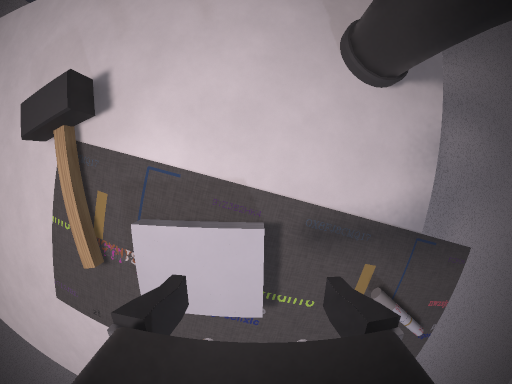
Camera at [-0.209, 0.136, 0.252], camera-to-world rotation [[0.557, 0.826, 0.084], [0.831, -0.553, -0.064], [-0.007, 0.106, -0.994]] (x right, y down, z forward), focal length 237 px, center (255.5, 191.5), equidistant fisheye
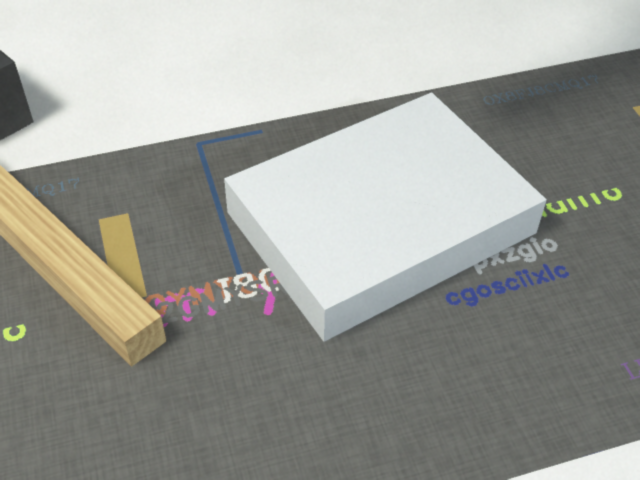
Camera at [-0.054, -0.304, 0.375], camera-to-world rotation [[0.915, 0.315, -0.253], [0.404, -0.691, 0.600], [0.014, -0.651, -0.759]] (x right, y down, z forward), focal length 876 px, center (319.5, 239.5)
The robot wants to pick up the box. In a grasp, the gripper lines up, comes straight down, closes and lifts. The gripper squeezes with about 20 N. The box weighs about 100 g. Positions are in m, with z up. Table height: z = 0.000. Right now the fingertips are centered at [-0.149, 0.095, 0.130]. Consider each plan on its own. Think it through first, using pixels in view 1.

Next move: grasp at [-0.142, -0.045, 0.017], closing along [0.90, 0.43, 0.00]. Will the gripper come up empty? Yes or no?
Open fingertips: [135, 282] and [192, 317]
Their height above the table: 0.017 m
Way in: clear.
The fingers overlap it by 0.010 m from their tips.
They meet a corner or a slope.
That's too steep for friction to hold.
Answer: Yes

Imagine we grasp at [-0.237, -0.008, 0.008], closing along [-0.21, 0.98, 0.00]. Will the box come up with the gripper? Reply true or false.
Open fingertips: [122, 241] and [159, 193]
Their height above the table: 0.008 m
Way in: clear.
The fingers overlap it by 0.020 m from their tips.
They meet a corner or a slope.
That's too steep for friction to hold.
Answer: false
